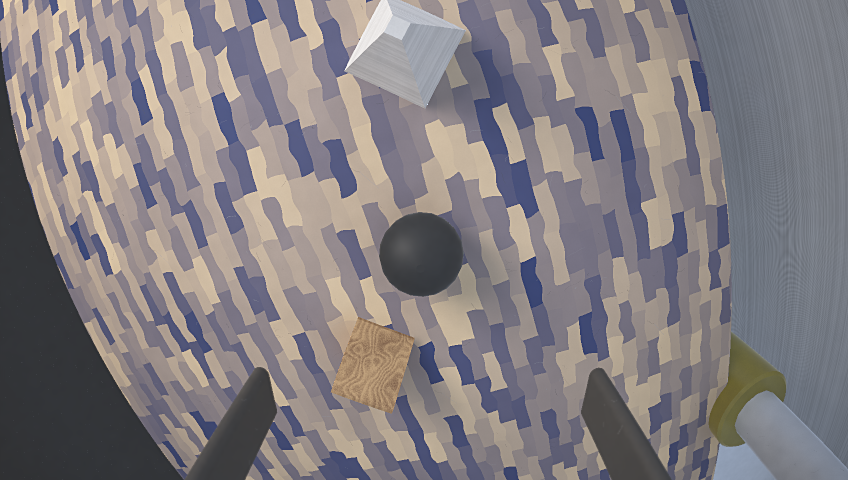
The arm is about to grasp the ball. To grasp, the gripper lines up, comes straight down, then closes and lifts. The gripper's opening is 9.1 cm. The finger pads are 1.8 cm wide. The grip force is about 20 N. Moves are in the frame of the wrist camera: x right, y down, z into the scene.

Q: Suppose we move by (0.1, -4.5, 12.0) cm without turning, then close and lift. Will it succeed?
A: Yes.
